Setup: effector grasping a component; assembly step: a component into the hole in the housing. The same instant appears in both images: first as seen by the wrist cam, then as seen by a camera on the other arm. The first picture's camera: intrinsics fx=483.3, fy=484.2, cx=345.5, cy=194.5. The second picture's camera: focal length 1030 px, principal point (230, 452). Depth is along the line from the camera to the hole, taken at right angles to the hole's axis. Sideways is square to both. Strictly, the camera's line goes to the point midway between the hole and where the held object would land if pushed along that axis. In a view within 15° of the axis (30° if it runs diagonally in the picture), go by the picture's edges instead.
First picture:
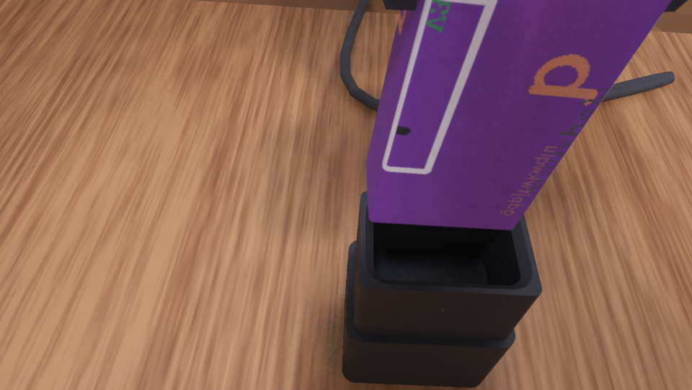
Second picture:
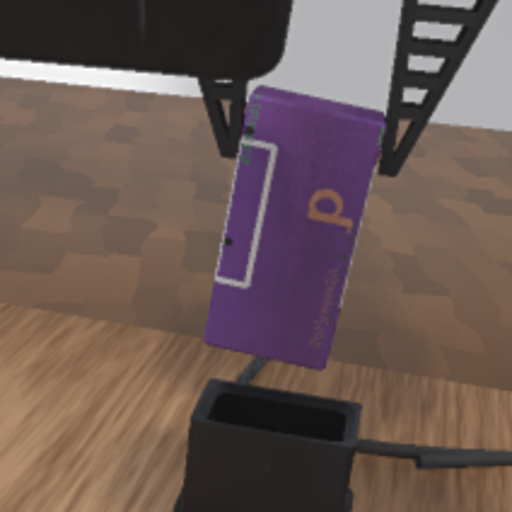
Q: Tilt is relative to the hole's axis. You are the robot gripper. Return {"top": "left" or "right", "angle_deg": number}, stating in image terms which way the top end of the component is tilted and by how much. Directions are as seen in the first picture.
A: {"top": "right", "angle_deg": 4}

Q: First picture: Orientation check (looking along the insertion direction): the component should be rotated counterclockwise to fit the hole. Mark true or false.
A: False

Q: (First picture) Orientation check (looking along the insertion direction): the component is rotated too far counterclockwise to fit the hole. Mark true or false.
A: True
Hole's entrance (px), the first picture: (445, 239)
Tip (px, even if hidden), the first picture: (436, 195)
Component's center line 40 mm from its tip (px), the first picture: (510, 24)
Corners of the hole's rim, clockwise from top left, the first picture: (373, 201), (509, 207), (525, 281), (374, 275)
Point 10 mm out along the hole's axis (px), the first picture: (454, 214)
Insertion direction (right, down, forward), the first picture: [-0.04, 0.62, 0.79]
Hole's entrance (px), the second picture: (278, 411)
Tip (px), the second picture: (266, 346)
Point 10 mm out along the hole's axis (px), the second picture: (284, 373)
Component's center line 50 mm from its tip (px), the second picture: (312, 136)
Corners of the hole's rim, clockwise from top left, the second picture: (219, 384), (348, 406), (343, 440), (204, 416)
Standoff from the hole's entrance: 16.1 mm
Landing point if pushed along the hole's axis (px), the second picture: (258, 407)
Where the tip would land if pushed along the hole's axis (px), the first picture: (424, 238)

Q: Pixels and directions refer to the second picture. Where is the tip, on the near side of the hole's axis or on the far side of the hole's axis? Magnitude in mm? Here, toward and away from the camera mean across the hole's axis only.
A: Far side, 0.5 mm
